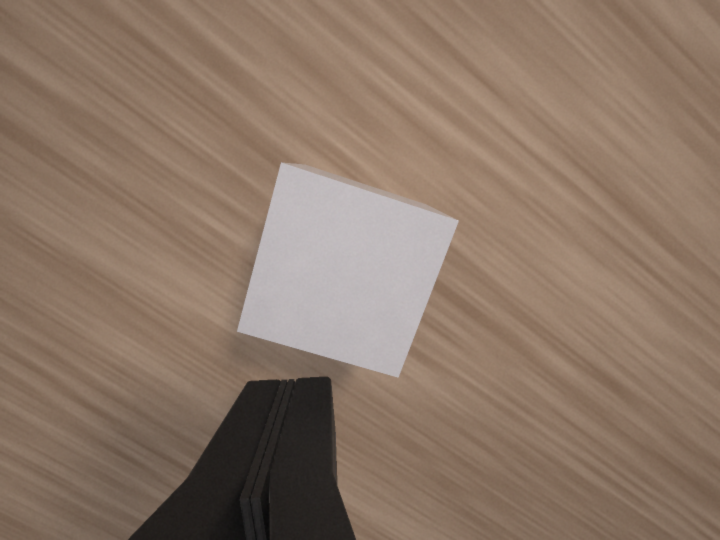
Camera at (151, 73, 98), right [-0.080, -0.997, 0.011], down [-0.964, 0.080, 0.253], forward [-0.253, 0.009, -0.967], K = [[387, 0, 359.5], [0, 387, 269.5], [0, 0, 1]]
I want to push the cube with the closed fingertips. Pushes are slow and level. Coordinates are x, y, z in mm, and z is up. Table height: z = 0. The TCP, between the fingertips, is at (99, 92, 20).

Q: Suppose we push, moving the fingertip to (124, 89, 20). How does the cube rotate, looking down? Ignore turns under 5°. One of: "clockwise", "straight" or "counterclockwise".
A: clockwise

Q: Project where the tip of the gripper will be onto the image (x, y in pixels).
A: (291, 305)

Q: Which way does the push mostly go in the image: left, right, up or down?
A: up
